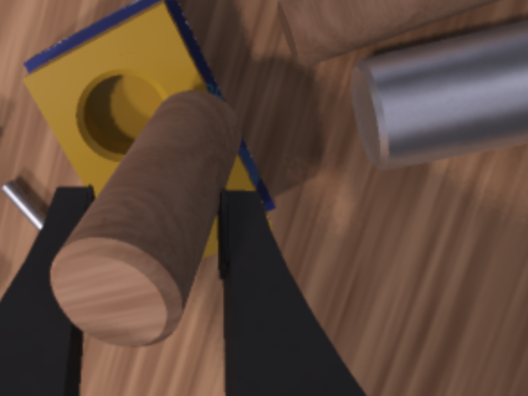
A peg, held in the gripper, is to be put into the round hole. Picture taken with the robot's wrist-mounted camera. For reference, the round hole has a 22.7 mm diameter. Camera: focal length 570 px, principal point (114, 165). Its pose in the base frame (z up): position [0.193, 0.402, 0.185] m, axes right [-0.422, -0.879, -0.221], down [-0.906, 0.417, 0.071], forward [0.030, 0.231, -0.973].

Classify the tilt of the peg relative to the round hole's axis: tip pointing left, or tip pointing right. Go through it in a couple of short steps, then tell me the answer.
Tip at (197, 129)
50 mm back along its center line: (137, 247)
If it were straight, that would be at (212, 211)
The difference has a component of 72.5 px left
At about 5.78 px/mm, that's 72.5 / 5.78 = 12.5 mm
Its rear end leans asin(12.5 / 50) = 14° that way, so its tip points right
So: right
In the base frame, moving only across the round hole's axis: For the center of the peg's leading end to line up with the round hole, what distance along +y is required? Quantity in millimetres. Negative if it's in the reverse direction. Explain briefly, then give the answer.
Move right ≈ -19.2 mm, along [-0.45, -0.88, -0.14]
Move down in the image ≈ 0.4 mm, along [-0.84, 0.47, -0.26]
y: -19.2 × -0.88 + 0.4 × 0.47 = 17.1 mm
So: 17.1
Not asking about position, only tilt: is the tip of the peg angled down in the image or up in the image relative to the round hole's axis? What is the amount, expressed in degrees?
10° up
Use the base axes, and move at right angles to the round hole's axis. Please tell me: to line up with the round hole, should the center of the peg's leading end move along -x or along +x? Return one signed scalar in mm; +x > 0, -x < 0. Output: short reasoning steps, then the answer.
Move right ≈ -19.2 mm, along [-0.45, -0.88, -0.14]
Move down in the image ≈ 0.4 mm, along [-0.84, 0.47, -0.26]
x: -19.2 × -0.45 + 0.4 × -0.84 = 8.3 mm
So: 8.3
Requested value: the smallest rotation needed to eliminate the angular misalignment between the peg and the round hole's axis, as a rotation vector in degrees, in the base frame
[17, 2, 5]
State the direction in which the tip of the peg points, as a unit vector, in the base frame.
[0.32, -0.30, -0.90]
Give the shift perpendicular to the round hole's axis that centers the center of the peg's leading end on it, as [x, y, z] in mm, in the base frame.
[8.3, 17.1, 2.6]
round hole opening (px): (123, 117)
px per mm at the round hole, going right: 3.7
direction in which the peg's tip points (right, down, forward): [0.33, -0.48, 0.81]
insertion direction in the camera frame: [0.09, -0.34, 0.94]
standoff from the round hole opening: 11.4 mm
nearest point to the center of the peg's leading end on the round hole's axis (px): (120, 128)
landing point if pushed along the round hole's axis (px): (195, 117)
